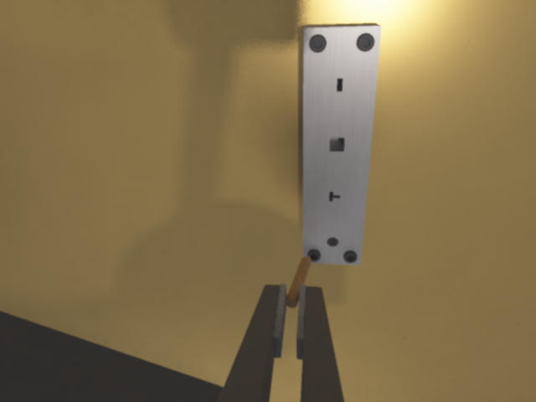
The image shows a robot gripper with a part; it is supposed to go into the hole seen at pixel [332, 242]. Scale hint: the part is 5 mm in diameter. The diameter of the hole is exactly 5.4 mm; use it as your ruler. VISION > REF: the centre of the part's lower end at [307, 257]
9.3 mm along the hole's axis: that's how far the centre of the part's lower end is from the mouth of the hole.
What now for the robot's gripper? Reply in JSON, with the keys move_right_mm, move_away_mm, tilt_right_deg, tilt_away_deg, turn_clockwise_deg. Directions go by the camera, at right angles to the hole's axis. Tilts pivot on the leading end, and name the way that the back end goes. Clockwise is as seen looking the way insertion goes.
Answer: {"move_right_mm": 12.1, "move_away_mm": -2.6, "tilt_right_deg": 10, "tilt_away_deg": 1, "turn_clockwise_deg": 0}
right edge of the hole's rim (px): [338, 242]
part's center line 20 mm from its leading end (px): [297, 284]
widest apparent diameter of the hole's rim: 11 px
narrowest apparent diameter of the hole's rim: 9 px
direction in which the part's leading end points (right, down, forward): [0.29, -0.43, 0.86]
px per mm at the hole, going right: 2.1
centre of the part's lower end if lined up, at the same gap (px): [333, 253]
